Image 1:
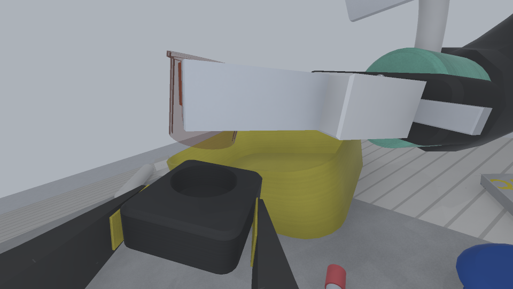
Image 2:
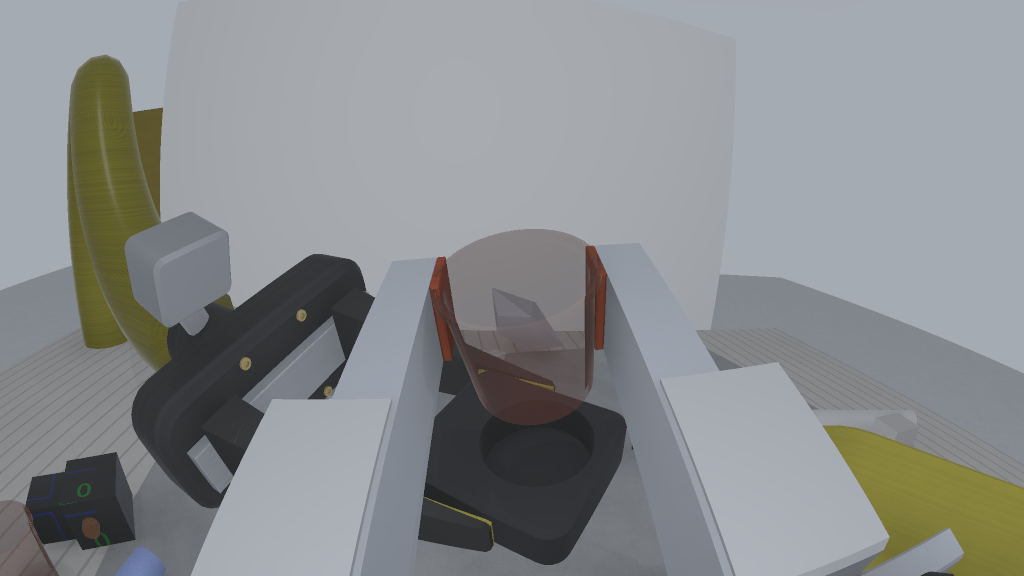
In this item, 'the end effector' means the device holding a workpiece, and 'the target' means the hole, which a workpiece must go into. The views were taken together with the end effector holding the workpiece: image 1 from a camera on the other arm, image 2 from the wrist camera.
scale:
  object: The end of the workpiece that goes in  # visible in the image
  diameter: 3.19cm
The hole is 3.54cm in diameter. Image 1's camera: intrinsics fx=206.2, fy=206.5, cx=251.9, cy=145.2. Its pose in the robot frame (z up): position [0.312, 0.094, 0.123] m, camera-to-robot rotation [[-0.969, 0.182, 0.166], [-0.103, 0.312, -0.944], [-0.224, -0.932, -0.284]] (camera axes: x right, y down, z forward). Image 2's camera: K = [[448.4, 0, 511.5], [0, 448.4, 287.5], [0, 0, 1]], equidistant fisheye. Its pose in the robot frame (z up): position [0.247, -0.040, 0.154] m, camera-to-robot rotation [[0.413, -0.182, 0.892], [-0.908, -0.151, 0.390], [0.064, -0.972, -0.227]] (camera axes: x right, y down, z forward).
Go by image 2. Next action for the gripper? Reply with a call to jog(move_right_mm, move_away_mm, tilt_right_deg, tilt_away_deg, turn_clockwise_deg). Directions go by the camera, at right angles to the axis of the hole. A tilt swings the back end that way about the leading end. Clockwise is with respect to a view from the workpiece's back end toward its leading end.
jog(-0.3, -1.5, 5, 6, 0)
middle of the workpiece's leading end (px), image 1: (203, 135)
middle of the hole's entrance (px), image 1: (205, 178)
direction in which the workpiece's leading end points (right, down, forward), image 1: [-0.22, 0.90, 0.36]
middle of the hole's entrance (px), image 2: (536, 439)
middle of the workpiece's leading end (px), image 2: (534, 377)
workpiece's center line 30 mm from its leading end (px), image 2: (517, 289)
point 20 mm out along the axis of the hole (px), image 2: (534, 392)
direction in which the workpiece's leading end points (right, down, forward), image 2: [0.16, 0.80, 0.58]
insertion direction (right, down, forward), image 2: [0.07, 0.86, 0.50]
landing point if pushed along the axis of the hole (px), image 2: (537, 436)
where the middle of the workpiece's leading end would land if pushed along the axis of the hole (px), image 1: (202, 178)
